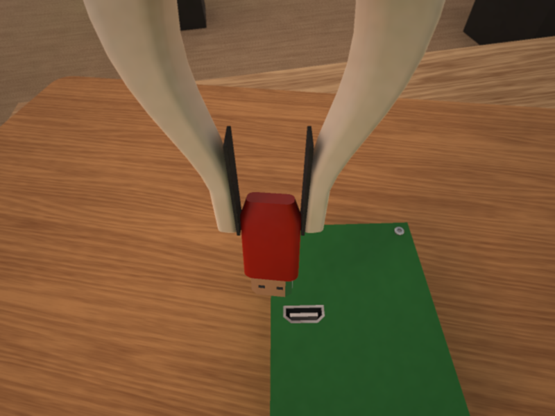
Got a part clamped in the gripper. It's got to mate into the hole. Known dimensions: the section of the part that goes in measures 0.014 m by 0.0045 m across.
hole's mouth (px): (303, 314)
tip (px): (271, 291)
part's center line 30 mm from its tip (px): (270, 221)
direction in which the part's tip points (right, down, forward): [0.00, 0.83, 0.55]
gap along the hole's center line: 23 mm
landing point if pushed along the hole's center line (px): (274, 315)
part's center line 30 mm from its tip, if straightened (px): (265, 245)

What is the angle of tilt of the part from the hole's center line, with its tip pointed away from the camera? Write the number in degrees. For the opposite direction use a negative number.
-18

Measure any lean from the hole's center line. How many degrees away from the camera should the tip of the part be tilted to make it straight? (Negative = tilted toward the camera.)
18°

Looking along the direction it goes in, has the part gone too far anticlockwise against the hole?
No

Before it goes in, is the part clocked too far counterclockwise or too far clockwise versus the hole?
clockwise

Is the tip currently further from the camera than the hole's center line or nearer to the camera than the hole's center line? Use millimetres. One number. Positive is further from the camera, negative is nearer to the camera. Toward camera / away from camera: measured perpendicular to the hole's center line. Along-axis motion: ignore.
0

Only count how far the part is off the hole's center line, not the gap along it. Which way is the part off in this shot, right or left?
It's off to the left.
